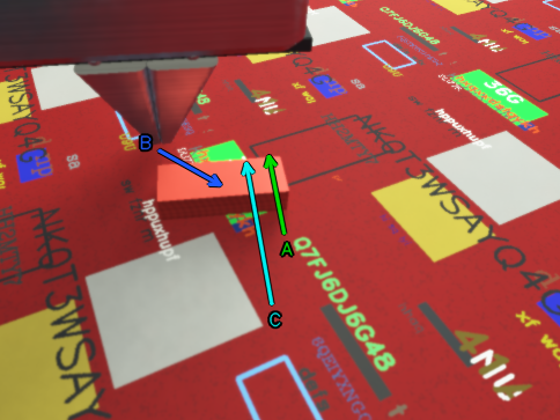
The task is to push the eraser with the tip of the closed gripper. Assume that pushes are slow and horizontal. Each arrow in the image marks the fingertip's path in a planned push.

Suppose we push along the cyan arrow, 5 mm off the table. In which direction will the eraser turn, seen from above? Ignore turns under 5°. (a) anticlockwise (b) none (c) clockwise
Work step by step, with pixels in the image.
The push goes from [271, 303] to [246, 163].
In the image, it goes mostly up.
The center of mass is at [222, 187].
The push's line passes right of the center of mass.
Pushing up, right of the center of mass, turns it counterclockwise.
Answer: a
